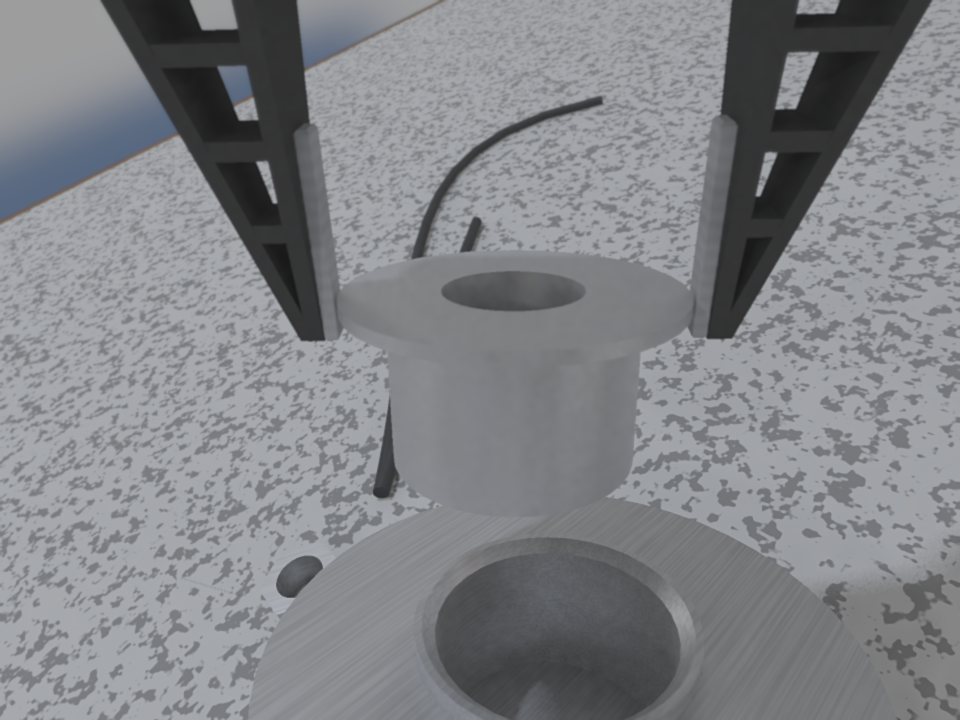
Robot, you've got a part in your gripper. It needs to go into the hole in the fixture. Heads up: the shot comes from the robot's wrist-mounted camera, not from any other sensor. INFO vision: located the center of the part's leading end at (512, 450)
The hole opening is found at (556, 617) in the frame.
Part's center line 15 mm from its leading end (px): (512, 362)
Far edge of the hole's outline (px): (554, 544)
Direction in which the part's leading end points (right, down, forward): [0.01, 0.93, 0.37]
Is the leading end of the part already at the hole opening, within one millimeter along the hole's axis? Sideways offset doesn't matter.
No
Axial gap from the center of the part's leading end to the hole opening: 23 mm
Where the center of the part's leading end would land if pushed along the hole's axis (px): (512, 570)
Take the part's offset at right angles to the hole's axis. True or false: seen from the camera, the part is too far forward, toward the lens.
False
